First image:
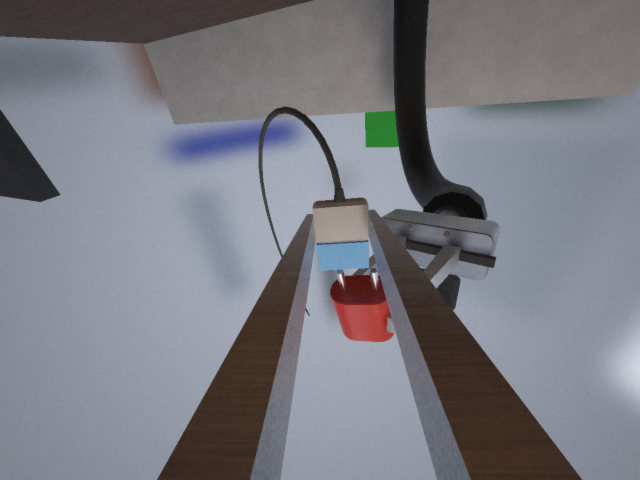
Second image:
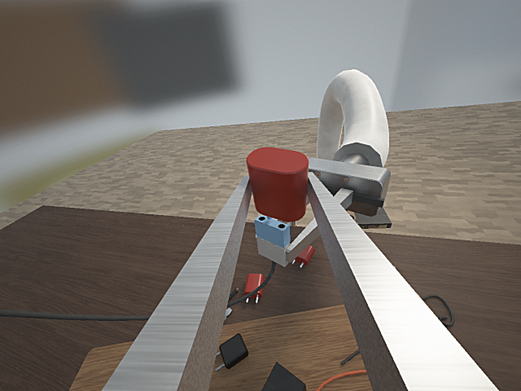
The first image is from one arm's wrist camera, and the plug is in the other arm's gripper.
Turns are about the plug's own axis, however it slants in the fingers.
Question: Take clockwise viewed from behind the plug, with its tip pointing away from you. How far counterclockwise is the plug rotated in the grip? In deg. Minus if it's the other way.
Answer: -25

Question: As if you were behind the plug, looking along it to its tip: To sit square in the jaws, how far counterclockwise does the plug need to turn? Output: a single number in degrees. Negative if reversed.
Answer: 25

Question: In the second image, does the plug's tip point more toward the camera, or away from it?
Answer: Away
